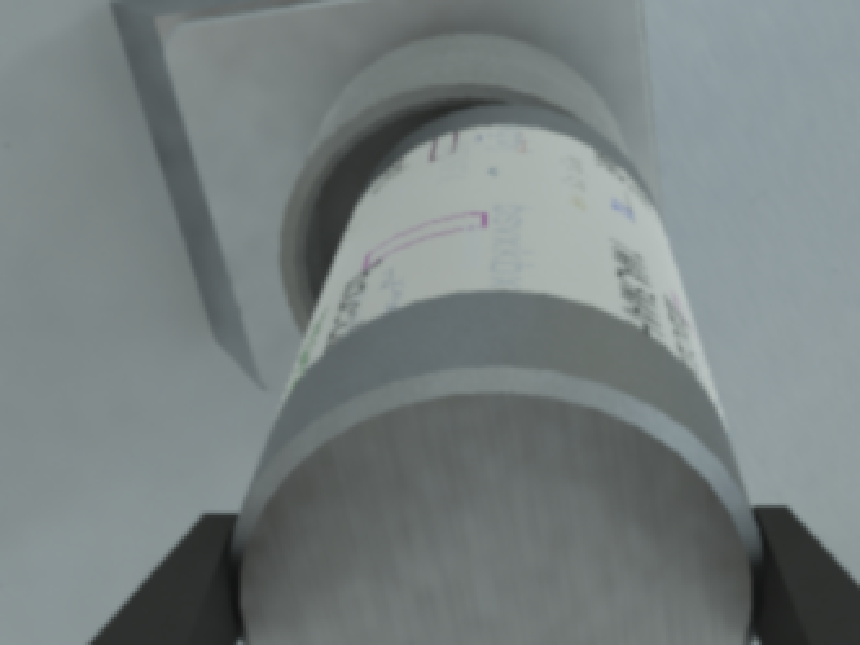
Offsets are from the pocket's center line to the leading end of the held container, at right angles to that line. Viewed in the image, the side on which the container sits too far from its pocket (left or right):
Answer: Right
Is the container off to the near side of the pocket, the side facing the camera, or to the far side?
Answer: near
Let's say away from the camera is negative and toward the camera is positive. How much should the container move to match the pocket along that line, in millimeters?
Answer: -4 mm
